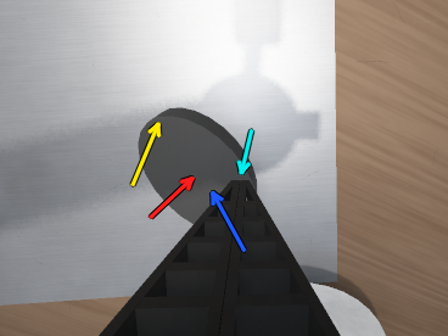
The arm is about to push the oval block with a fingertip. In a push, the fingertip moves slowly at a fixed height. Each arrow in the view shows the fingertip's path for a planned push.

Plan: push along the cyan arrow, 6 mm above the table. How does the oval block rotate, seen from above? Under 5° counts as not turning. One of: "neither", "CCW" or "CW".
CW
